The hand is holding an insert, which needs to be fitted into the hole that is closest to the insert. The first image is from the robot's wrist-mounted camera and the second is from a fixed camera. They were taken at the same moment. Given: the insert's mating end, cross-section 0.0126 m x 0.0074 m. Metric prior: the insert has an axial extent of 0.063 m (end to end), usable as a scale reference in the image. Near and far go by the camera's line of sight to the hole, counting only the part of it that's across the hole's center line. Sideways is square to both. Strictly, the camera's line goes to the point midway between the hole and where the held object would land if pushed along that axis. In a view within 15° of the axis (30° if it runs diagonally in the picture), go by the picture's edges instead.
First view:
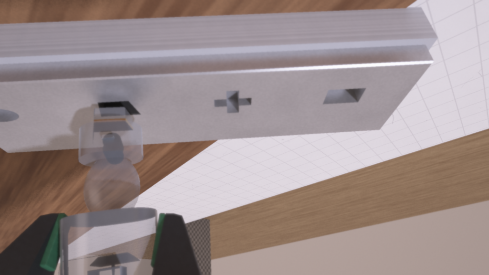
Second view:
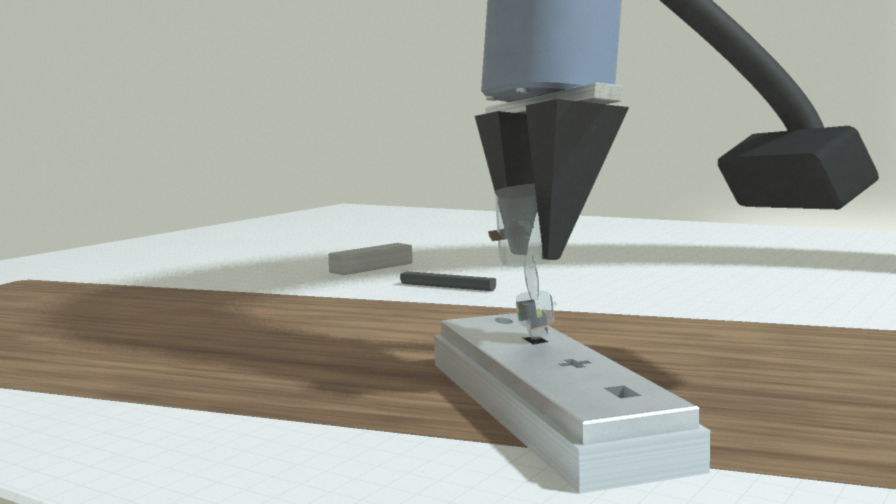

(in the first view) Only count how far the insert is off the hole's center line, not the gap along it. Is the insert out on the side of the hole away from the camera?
No
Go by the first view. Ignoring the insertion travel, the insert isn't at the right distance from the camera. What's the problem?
It's too close to the camera.
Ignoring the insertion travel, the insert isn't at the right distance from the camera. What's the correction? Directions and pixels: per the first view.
Move it farther from the camera.
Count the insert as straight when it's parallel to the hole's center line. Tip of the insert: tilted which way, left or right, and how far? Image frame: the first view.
7.6° to the left
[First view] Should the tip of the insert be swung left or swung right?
It should be swung right.
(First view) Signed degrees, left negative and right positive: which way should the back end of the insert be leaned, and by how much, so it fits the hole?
-7.6°
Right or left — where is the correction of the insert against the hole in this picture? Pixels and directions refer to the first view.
Right
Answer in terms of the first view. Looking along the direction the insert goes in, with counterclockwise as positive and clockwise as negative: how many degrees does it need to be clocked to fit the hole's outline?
11.2°
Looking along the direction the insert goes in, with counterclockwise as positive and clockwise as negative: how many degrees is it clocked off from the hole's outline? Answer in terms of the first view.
-11.2°
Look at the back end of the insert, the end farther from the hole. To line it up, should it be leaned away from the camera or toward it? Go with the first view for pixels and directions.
Toward it
